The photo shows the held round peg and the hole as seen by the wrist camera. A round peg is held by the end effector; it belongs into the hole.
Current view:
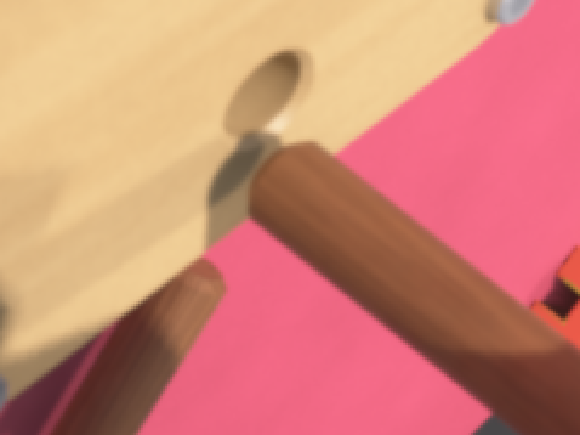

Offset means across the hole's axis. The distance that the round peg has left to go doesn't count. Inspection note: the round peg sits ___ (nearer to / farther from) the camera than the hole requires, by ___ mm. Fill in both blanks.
Farther from, 3 mm

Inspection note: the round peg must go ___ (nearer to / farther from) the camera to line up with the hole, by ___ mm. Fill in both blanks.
Nearer to, 3 mm

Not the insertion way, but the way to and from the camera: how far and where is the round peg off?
3 mm too far from the camera

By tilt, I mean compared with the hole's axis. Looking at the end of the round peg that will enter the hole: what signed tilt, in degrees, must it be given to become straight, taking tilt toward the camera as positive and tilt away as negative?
-2°

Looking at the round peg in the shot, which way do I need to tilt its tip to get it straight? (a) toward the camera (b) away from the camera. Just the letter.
b

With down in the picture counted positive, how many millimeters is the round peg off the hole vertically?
5 mm

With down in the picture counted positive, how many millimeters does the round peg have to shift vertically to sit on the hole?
-5 mm
